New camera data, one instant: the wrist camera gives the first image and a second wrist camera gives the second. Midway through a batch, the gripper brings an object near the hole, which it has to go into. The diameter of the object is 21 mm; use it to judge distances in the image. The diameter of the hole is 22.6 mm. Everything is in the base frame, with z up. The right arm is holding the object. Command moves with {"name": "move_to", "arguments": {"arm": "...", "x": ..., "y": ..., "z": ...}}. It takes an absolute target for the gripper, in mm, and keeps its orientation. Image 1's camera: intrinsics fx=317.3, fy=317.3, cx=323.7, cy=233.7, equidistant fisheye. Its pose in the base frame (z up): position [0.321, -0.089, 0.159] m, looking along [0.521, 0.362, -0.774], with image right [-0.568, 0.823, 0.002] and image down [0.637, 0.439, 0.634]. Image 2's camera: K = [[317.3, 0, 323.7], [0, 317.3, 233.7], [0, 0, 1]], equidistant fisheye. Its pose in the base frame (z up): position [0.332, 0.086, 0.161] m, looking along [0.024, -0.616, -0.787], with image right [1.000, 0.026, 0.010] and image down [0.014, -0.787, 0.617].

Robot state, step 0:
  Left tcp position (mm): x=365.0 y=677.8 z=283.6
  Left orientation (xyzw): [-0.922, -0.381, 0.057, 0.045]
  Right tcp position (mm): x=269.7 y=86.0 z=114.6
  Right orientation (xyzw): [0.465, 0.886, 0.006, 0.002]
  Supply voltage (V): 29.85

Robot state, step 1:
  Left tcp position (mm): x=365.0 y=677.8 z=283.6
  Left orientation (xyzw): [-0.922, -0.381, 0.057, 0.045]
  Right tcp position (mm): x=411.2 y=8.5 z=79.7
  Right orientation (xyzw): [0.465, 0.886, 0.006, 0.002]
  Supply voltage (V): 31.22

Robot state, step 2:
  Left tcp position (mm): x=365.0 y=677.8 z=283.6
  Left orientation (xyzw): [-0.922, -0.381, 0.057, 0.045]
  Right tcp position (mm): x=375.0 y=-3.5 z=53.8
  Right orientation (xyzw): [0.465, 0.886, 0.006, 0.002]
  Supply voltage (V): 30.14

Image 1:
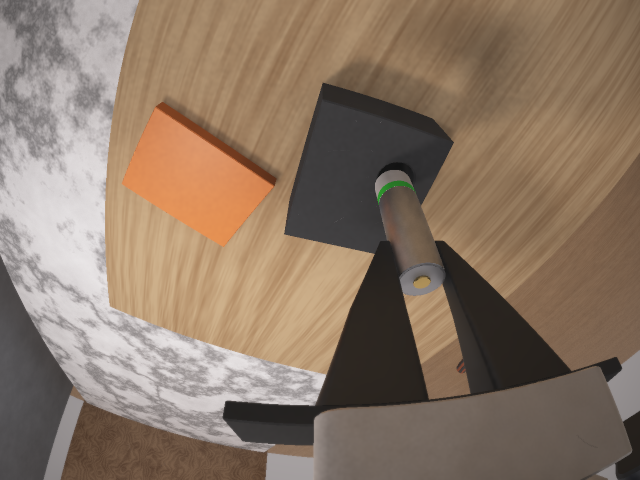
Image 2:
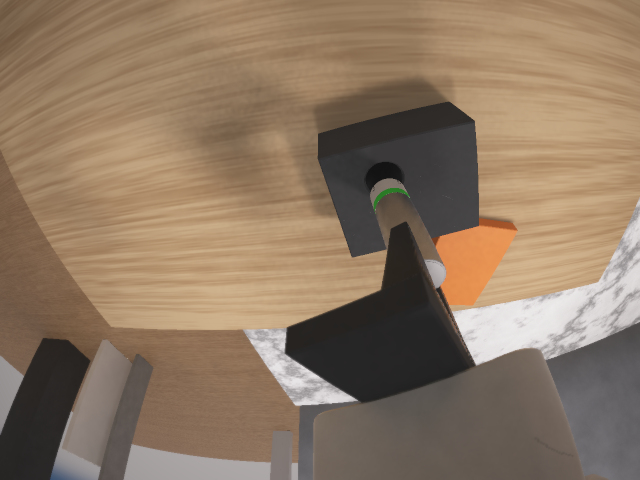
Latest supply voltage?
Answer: 30.14 V
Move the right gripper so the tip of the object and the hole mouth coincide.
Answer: {"name": "move_to", "arguments": {"arm": "right", "x": 374.2, "y": 0.9, "z": 44.2}}
